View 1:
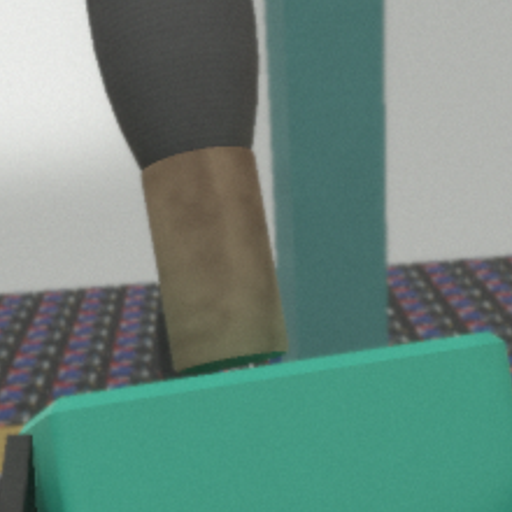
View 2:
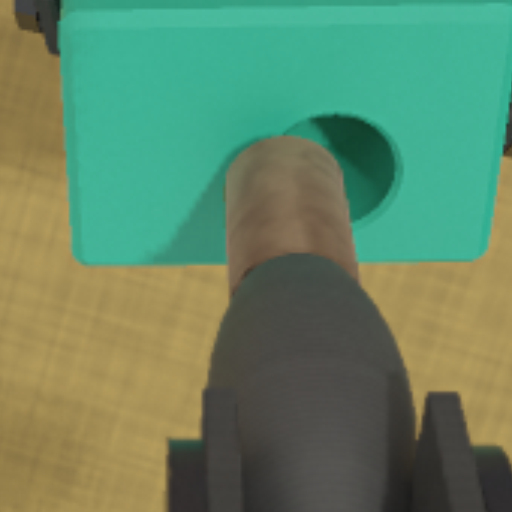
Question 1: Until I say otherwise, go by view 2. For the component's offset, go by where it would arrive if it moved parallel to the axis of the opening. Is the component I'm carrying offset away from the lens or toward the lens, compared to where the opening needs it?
It's offset toward the lens.

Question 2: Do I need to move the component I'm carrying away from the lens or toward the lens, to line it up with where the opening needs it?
I need to move it away from the lens.

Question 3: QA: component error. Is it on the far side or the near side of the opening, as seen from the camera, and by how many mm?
Near side, 1.0 mm

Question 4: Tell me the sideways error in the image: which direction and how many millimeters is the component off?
Left, 4.7 mm

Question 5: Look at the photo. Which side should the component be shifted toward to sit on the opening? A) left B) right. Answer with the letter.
B
